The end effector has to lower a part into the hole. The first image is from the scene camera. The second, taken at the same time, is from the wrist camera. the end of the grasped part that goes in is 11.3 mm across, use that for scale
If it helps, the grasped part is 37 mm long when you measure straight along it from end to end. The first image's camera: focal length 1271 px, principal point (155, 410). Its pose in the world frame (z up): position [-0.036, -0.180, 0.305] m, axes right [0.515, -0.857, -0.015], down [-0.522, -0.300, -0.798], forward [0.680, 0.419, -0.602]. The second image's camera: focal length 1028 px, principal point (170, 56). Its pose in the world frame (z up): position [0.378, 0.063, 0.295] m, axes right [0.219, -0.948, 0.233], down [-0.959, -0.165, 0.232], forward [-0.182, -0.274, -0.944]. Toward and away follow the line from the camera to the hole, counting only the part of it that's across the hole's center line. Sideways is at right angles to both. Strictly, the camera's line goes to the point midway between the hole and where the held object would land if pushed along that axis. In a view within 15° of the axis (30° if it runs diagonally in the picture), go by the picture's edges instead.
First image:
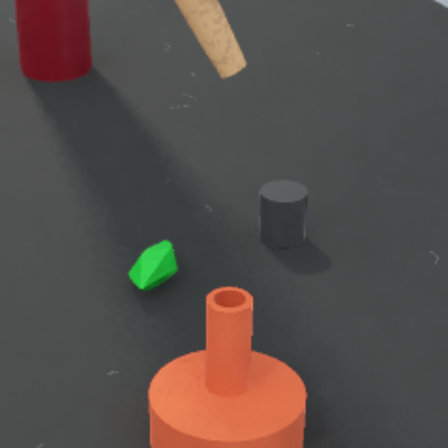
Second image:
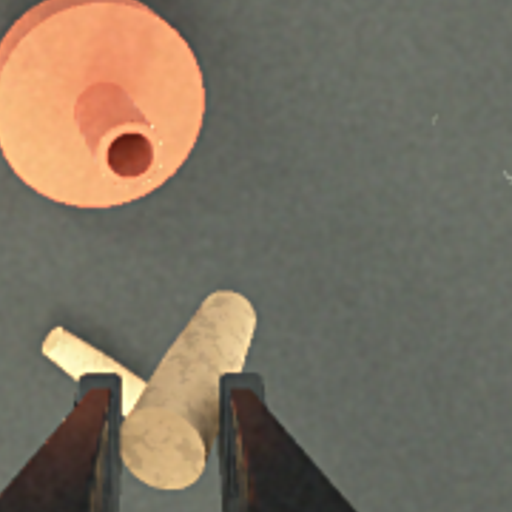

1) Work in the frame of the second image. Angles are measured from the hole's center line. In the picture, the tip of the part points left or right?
right
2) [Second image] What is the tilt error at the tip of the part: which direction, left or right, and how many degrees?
Right, 27°
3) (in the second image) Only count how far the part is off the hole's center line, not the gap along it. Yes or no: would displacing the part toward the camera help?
No
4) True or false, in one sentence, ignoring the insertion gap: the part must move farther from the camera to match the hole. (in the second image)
True, it must move farther from the camera.
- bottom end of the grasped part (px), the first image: (234, 70)
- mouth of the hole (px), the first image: (229, 298)
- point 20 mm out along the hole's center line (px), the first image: (230, 249)
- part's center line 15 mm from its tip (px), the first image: (211, 28)
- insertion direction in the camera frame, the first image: [0.02, 0.80, 0.60]
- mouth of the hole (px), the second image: (130, 155)
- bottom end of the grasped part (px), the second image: (228, 316)
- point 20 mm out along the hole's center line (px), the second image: (147, 183)
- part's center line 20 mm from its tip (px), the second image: (195, 381)
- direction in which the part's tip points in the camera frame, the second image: [0.29, -0.24, 0.93]
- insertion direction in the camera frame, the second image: [-0.23, -0.23, 0.94]
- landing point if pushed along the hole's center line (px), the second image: (128, 151)
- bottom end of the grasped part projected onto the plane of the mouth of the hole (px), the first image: (228, 297)
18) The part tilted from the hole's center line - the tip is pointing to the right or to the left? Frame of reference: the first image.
right
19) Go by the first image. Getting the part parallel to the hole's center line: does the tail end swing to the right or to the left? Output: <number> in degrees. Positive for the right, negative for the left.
29
